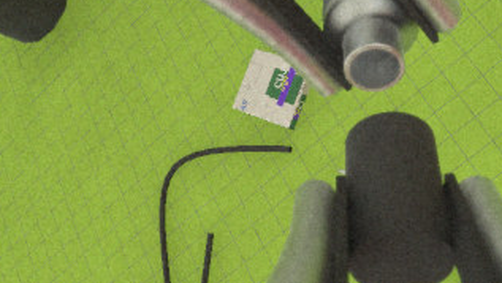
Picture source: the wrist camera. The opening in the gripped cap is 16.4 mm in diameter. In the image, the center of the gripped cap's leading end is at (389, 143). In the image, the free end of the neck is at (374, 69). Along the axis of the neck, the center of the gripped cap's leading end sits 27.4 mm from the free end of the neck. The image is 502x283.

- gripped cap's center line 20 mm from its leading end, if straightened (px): (397, 219)
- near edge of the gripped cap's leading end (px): (386, 110)
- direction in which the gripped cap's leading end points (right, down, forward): [-0.01, -0.68, 0.73]
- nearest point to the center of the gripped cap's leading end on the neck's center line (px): (381, 150)
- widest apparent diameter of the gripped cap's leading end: 90 px
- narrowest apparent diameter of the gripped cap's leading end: 62 px

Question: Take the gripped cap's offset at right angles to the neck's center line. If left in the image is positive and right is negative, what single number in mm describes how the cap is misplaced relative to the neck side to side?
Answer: -2 mm

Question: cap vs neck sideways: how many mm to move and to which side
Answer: 2 mm, left
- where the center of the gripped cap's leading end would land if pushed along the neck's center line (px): (381, 62)

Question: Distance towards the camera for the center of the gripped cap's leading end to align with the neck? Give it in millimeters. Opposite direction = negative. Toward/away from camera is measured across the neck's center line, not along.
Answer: -2
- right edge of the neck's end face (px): (405, 66)
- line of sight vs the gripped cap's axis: 46 degrees
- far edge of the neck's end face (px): (377, 92)
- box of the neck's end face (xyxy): [343, 44, 405, 92]
